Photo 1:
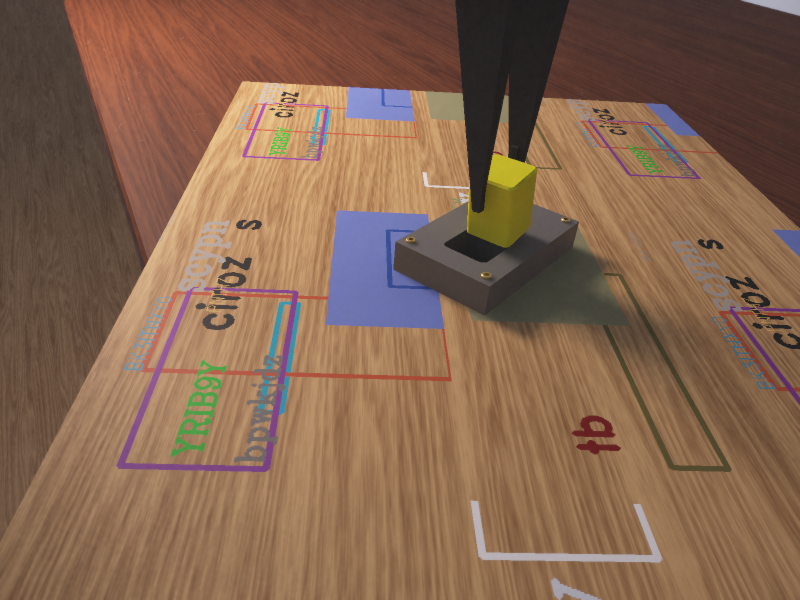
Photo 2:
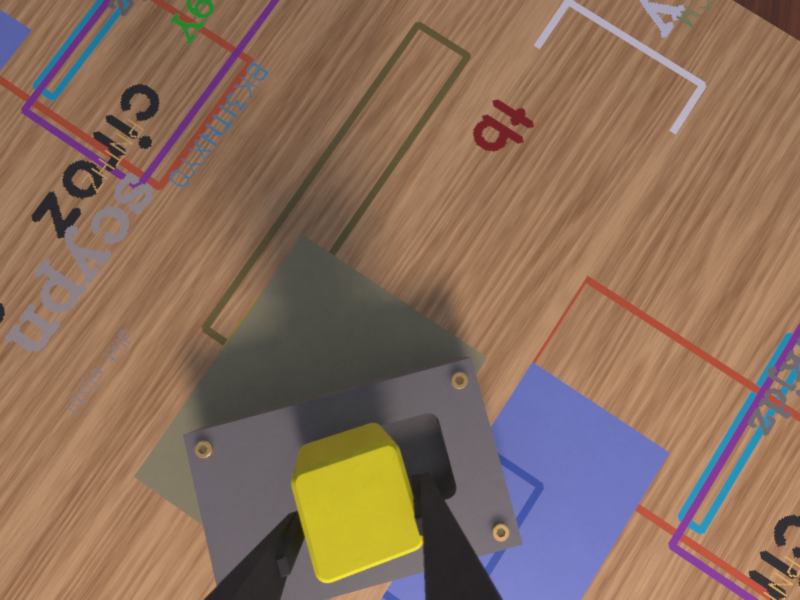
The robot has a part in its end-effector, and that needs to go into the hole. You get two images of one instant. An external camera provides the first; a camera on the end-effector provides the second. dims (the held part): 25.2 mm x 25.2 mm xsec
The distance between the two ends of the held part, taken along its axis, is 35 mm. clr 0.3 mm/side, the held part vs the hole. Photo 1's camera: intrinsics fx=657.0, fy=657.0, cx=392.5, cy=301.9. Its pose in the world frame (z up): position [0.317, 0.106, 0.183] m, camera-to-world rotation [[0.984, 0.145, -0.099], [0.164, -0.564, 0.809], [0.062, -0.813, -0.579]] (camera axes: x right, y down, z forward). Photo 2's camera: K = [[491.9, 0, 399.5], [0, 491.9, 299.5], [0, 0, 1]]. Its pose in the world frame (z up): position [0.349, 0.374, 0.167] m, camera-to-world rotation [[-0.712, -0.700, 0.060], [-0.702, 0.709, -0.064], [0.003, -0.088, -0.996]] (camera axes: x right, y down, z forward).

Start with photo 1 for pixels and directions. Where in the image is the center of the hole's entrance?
(477, 244)
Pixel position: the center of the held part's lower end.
(498, 229)
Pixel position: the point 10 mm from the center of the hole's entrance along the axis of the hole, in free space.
(479, 227)
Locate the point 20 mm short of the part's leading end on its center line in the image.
(501, 197)
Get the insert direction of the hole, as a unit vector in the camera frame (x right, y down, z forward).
[-0.06, 0.81, 0.58]
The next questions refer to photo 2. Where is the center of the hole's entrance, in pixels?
(406, 464)
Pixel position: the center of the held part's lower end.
(350, 475)
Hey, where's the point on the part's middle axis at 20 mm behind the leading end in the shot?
(354, 493)
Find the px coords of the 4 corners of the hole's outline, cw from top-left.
(353, 433), (436, 410), (459, 496), (375, 519)
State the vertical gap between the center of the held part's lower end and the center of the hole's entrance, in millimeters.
3.1
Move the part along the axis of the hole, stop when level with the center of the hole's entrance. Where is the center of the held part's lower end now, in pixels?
(351, 472)
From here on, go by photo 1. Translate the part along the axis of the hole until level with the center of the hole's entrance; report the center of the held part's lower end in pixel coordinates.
(497, 235)
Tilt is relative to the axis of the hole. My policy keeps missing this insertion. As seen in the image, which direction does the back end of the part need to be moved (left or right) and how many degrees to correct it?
Right, 4 degrees
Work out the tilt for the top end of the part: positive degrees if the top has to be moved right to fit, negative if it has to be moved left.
+4°
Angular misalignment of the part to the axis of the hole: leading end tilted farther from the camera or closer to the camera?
Farther
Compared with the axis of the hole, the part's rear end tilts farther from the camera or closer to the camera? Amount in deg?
8 degrees closer
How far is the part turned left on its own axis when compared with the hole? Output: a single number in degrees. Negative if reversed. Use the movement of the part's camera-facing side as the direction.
-2
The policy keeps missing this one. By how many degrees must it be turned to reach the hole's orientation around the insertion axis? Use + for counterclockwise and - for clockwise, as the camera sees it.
-2°
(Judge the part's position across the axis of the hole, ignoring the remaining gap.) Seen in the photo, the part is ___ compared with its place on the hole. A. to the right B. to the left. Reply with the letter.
A
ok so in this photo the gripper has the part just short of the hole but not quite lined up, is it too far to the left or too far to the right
too far to the right
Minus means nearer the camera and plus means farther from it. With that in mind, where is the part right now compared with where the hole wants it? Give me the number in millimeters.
+13.4 mm
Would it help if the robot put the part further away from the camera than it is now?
No
